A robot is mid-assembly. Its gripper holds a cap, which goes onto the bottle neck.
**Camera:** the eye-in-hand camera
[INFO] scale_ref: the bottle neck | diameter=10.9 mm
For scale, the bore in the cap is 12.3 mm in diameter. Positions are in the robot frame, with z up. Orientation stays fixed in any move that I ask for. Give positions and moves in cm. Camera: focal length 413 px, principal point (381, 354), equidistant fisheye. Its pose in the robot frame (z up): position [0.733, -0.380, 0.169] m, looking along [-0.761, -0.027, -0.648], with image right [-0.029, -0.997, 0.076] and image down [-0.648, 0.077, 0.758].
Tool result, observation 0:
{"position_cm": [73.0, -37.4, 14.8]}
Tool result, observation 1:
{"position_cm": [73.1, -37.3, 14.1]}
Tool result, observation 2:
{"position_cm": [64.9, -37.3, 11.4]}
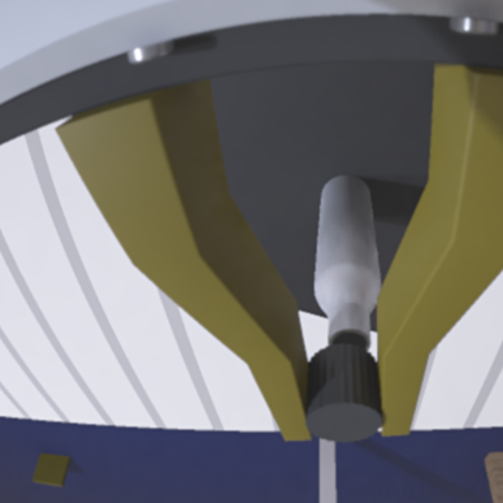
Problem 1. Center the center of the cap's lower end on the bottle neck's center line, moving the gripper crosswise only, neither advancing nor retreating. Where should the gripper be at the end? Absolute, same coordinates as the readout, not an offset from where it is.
[64.9, -37.5, 11.4]

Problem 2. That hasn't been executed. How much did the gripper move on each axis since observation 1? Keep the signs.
[-8.2, 0.0, -2.7]

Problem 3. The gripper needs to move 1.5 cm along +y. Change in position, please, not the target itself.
[0.0, 1.5, 0.0]
